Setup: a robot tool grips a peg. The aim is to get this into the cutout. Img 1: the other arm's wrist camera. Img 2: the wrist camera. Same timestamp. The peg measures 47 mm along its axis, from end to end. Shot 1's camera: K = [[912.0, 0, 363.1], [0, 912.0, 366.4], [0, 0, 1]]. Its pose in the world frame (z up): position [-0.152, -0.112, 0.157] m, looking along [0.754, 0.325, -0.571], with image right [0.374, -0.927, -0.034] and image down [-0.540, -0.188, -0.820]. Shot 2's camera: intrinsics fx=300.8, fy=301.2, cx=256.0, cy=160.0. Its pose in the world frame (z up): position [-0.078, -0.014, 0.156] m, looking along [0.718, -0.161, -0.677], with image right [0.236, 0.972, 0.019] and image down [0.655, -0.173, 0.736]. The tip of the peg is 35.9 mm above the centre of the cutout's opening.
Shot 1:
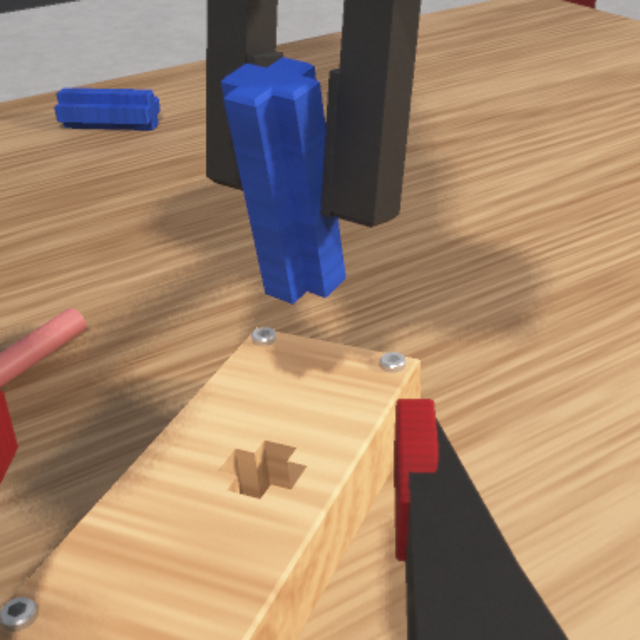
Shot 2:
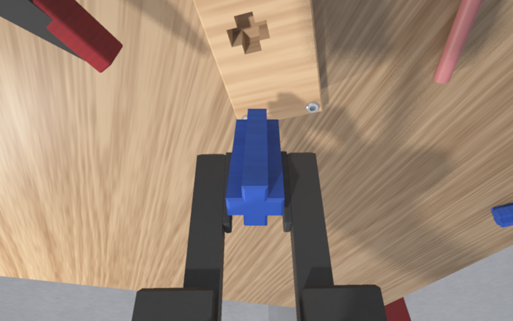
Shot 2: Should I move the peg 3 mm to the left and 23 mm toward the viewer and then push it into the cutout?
Not yet. Tilt the peg's tail end 9 degrees away from the viewer, pivoting on its tip. Twist it 13 degrees anticlockwise, as seen from its tail end. Then make that move, and guide it straight in.

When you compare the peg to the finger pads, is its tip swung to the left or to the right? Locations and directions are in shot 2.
Right
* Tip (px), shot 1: [304, 280]
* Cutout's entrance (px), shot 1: [262, 468]
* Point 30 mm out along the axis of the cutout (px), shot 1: [248, 356]
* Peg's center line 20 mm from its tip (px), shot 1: [290, 202]
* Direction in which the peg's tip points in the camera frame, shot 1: [0.09, 0.73, 0.68]
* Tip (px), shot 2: [257, 125]
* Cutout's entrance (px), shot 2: [248, 34]
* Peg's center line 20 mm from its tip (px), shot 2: [256, 154]
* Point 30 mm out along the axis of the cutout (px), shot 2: [248, 69]
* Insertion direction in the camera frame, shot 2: [-0.02, -0.74, 0.68]
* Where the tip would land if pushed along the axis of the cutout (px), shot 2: [256, 79]
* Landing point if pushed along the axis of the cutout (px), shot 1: [314, 410]
